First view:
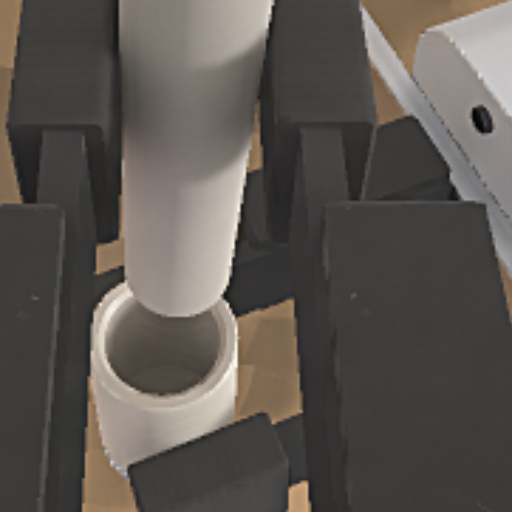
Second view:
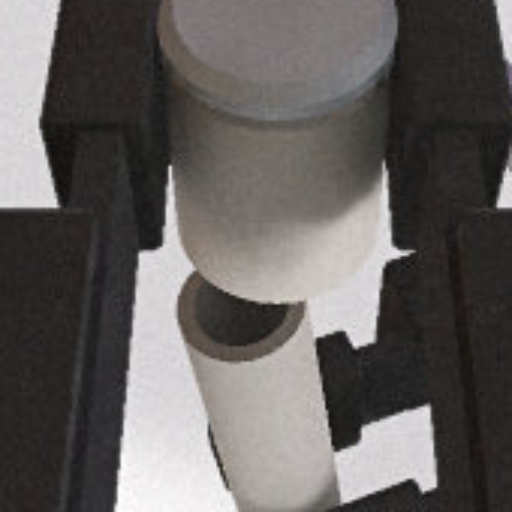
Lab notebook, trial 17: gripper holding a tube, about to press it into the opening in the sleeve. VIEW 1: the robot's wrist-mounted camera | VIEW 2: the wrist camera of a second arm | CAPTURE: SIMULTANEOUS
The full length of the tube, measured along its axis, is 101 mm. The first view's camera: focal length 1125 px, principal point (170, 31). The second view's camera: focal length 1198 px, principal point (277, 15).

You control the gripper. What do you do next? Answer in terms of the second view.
Swing the tube's tail end 6 degrees left, pivoting on its leading end. Shift the tube 4.4 mm right and 4.1 mm away from the camera. Then push it straight in.
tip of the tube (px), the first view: (177, 266)
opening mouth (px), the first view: (162, 336)
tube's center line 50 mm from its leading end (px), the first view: (190, 75)
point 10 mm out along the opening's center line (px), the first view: (160, 304)
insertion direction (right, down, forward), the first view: [0.02, 0.67, 0.74]
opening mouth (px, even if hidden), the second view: (277, 217)
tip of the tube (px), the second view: (241, 303)
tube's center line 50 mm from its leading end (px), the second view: (285, 489)
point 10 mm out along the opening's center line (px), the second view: (277, 267)
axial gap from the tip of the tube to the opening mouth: 11.0 mm
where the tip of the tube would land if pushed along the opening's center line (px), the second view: (239, 249)
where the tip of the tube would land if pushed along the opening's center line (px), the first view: (178, 303)
